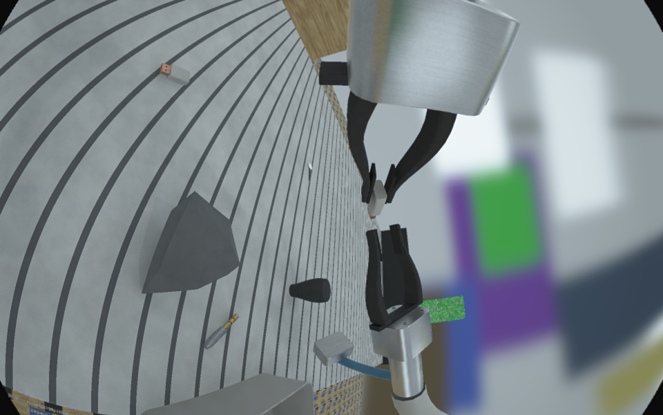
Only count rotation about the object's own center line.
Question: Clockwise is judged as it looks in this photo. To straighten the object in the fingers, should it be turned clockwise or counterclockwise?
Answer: clockwise
